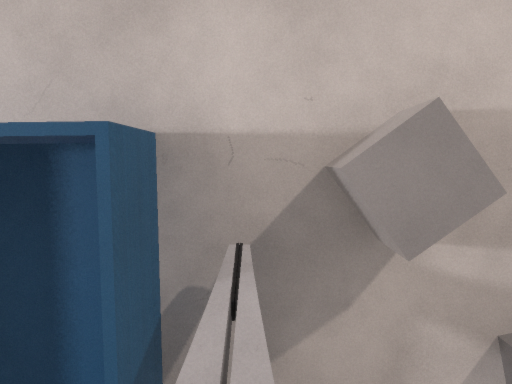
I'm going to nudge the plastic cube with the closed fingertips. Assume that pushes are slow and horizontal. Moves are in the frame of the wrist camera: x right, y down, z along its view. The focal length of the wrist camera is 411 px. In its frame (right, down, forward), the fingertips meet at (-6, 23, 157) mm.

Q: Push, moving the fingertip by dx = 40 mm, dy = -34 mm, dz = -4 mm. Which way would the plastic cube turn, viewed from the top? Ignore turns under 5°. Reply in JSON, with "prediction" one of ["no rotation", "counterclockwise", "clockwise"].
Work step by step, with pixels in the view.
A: The push goes from (240, 251) to (347, 162).
In the view, it goes mostly right.
The center of mass is at (404, 177).
The push's line passes above the center of mass.
Pushing right, above the center of mass, turns it clockwise.
Answer: {"prediction": "clockwise"}

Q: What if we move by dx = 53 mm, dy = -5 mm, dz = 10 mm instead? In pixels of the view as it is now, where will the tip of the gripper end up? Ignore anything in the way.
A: (371, 235)
